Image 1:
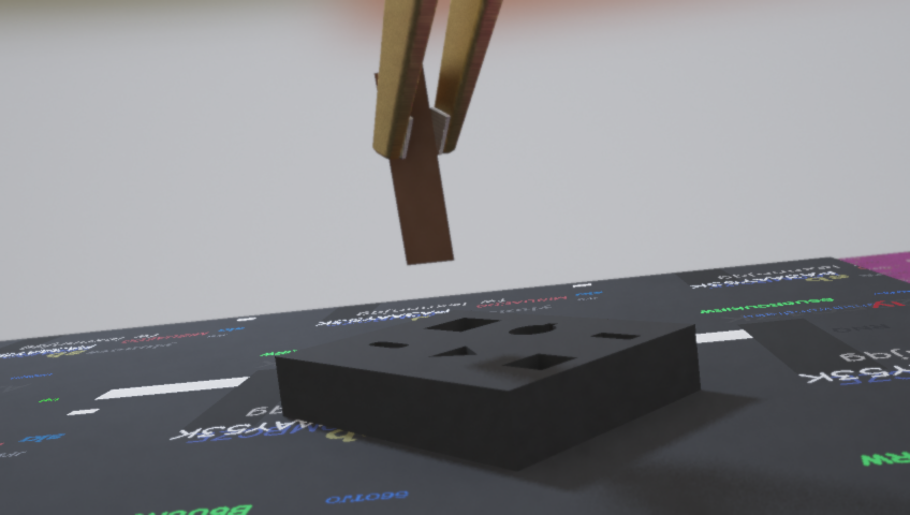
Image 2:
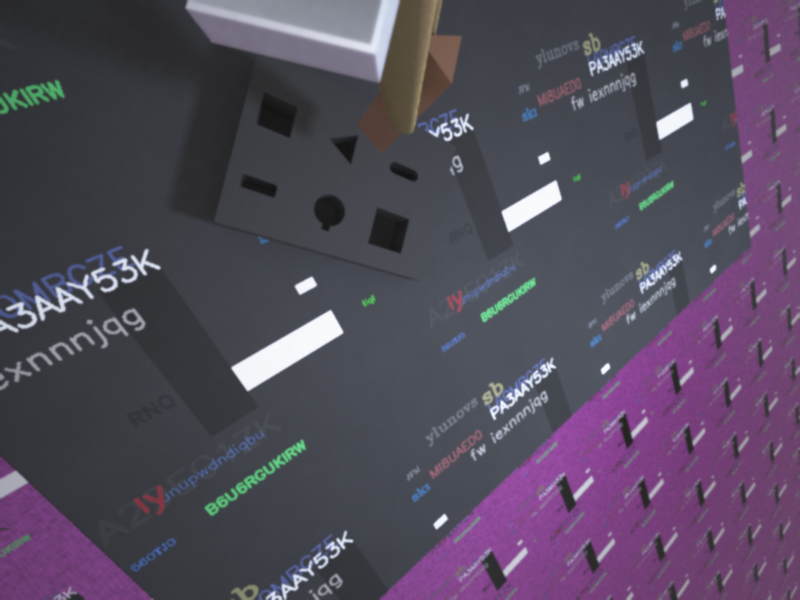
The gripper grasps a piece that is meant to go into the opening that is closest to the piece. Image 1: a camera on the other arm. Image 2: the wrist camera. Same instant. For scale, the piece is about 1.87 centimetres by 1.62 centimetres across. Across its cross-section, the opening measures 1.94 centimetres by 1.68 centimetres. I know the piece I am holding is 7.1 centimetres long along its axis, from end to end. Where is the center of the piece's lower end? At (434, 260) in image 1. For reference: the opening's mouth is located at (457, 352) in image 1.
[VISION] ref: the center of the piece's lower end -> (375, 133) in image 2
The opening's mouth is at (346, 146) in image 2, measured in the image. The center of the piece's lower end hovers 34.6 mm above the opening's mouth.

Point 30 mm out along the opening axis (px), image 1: (447, 272)
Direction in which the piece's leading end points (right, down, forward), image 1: [0.16, 0.97, 0.17]
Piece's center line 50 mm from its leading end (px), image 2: (417, 83)
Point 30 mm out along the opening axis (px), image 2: (361, 130)
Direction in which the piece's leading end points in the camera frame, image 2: [-0.44, -0.02, 0.90]
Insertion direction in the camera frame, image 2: [-0.44, -0.11, 0.89]
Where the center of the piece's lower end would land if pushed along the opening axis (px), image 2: (356, 151)
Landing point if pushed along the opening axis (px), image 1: (445, 350)

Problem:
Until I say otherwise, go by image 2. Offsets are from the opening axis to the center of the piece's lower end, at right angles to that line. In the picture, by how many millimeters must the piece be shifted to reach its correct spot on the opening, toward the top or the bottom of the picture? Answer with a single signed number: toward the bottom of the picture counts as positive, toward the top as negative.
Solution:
-2 mm

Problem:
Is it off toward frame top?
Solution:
No

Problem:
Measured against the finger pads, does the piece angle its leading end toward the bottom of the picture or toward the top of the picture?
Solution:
Down

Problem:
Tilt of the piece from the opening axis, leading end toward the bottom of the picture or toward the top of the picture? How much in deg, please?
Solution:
Down, 4.9°

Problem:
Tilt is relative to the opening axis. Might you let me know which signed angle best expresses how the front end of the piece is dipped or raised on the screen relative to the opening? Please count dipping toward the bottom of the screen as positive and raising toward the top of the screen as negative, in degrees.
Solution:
+4.9°
